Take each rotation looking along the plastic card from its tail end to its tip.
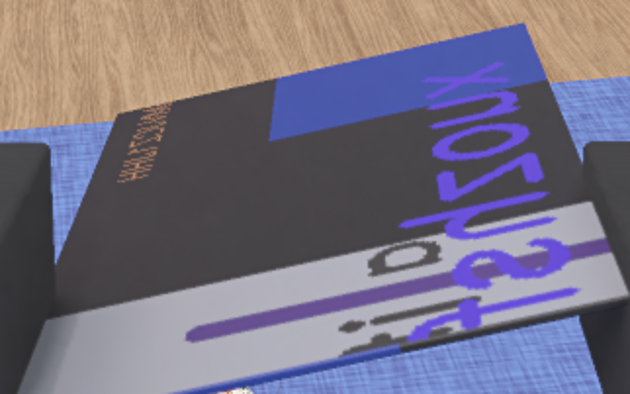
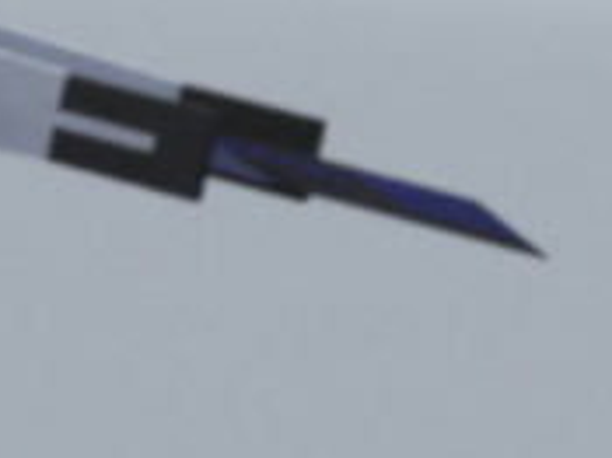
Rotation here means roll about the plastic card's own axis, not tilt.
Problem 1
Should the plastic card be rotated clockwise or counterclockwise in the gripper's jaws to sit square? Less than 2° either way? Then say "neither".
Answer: clockwise
